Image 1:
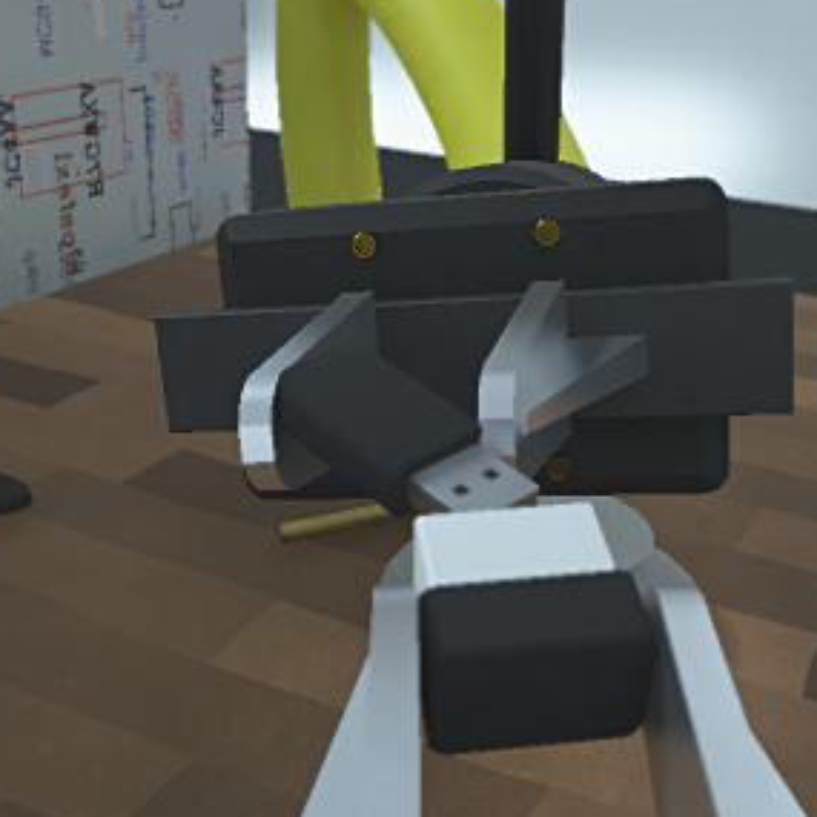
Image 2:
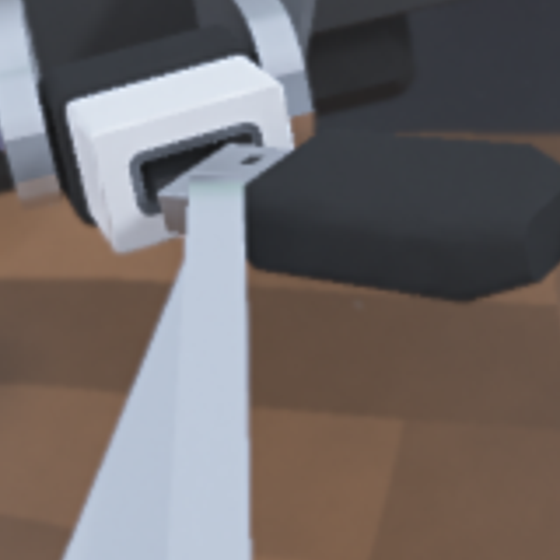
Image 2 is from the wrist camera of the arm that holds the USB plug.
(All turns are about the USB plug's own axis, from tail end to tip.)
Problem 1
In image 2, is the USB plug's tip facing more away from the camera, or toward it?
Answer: Away
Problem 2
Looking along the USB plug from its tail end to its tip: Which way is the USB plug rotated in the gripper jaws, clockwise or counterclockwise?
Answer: Counterclockwise
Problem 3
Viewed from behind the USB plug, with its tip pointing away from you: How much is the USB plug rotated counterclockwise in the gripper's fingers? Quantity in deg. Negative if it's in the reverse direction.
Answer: 18
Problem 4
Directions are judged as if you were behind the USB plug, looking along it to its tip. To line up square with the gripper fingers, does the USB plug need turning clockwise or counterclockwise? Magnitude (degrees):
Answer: 18 deg clockwise
